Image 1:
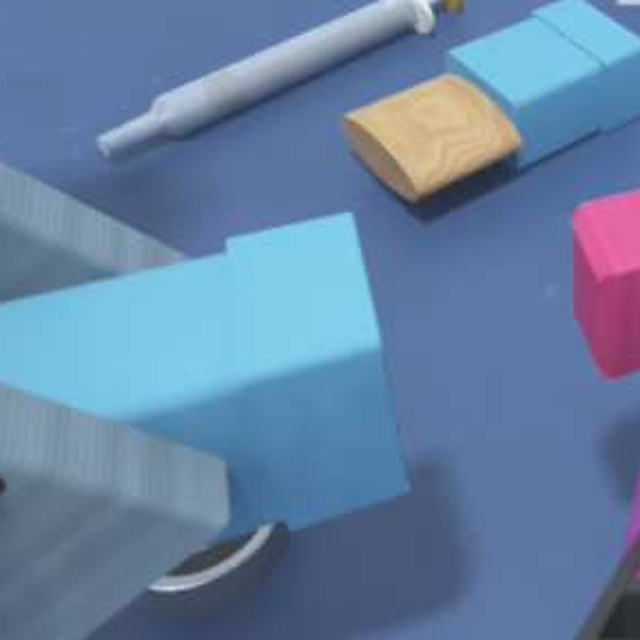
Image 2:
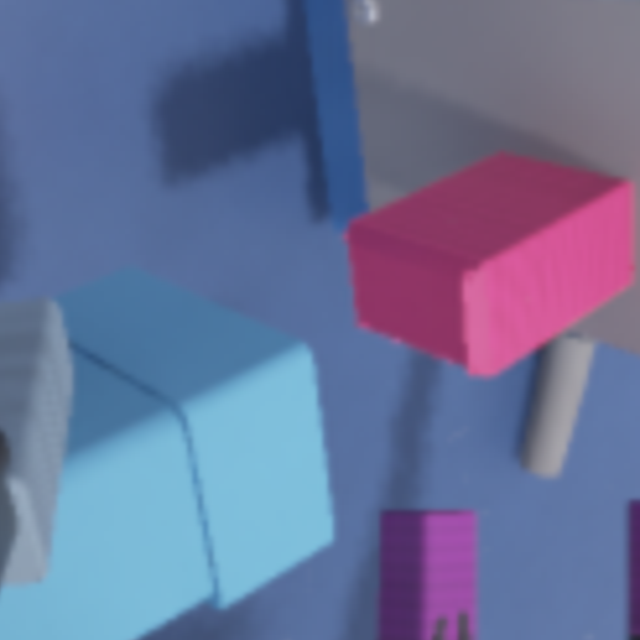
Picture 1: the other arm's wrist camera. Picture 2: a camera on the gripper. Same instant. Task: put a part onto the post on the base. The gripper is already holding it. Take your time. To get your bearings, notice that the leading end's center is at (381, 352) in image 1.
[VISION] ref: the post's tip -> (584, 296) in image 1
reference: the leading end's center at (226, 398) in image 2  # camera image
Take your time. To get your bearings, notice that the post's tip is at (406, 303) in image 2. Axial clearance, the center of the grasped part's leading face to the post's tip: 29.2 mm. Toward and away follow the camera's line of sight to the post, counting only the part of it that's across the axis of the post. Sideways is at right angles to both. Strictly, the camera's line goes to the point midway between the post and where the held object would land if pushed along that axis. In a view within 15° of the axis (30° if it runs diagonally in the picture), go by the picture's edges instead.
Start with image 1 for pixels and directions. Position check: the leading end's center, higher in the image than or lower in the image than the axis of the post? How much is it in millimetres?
0.0 mm
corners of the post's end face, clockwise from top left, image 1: (569, 213), (598, 277), (598, 376), (571, 312)
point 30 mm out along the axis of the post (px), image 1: (375, 354)
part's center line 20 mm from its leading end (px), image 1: (220, 397)
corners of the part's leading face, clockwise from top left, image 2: (125, 261), (312, 343), (337, 546), (159, 439)
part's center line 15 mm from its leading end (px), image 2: (116, 453)
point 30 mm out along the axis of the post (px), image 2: (220, 401)
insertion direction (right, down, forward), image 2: [0.79, -0.30, 0.54]
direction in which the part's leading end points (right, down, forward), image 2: [0.79, -0.30, 0.54]
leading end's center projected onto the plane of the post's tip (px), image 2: (406, 303)
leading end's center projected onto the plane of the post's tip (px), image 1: (584, 296)
